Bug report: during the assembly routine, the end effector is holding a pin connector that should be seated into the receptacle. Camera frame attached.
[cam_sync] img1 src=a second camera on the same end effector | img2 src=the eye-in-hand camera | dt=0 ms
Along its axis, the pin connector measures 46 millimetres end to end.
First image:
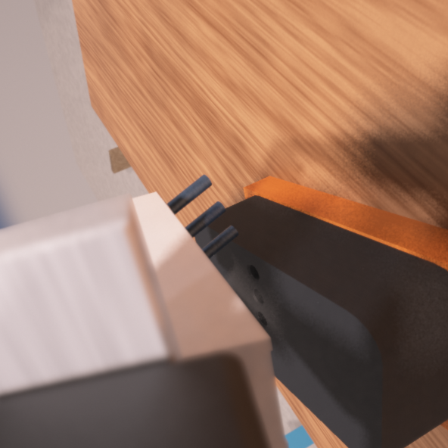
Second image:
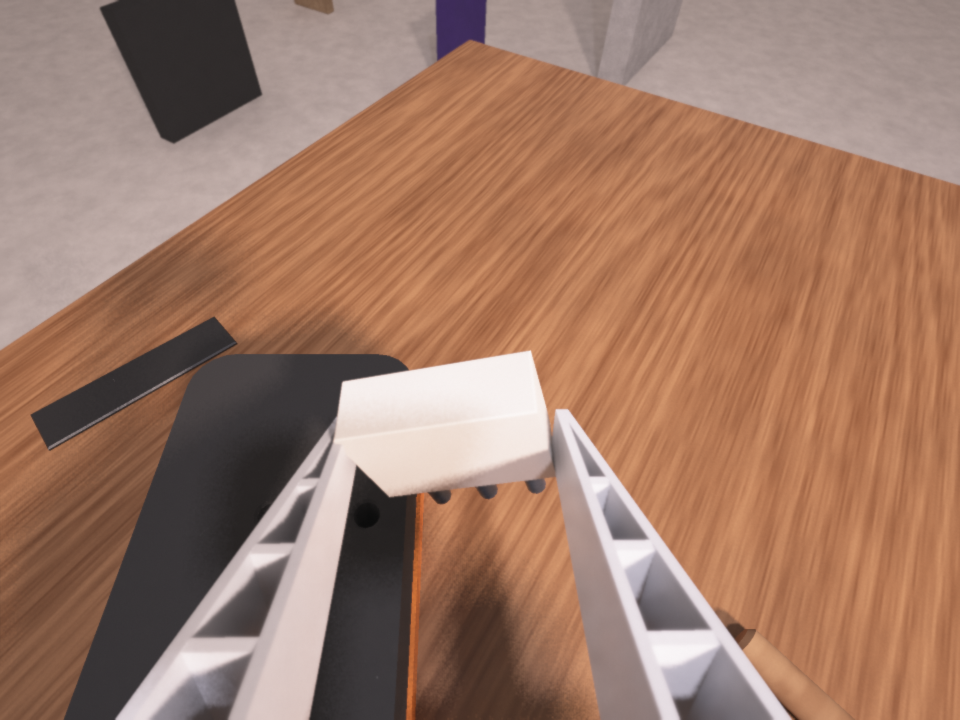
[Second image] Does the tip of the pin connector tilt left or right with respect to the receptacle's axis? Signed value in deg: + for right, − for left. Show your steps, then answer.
Tip at x=488, y=490
30 mm back along its center line: x=456, y=435
If it were straight, that would be at x=496, y=430
The difference has a component of 38.9 px left
At about 4.84 px/mm, that's 38.9 / 4.84 = 8.0 mm
Its back end leans asin(8.0 / 30) = 15° that way, so its tip points right
Answer: +15

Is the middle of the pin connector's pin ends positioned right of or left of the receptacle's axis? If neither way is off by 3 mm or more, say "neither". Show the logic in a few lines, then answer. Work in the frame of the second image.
Tip at x=488, y=490, receptacle at x=318, y=514
Gap along the axis ≈ 5.8 mm
Pushed straight in, it lands at x=487, y=499
Its miss has a component of 168.7 px right
Scale that way ≈ 3.99 px/mm
Offset = 168.7 / 3.99 = 42.3 mm
Answer: right

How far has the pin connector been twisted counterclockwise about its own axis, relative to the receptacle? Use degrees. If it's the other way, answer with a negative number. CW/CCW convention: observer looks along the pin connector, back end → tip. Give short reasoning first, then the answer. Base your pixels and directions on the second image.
Across its tip, its midline runs from x=434, y=496 to x=545, y=483
Matched to the receptacle, that would run from x=434, y=496 to x=545, y=483
So it's rolled about 0°
Answer: 0
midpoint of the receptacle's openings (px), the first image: x=257, y=296
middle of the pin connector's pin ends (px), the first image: x=221, y=206
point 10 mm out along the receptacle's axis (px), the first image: x=236, y=307
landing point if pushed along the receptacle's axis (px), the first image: x=235, y=200

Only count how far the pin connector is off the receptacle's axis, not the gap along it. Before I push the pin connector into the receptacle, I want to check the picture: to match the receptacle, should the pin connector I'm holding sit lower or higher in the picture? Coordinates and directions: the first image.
lower

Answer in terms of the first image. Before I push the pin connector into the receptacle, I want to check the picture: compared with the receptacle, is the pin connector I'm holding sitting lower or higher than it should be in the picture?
higher

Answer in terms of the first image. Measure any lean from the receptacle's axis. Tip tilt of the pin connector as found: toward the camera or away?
As found, the tip is tilted 8° toward the camera.

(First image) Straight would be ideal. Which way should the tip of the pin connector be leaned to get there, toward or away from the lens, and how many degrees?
Away from the lens, 8°
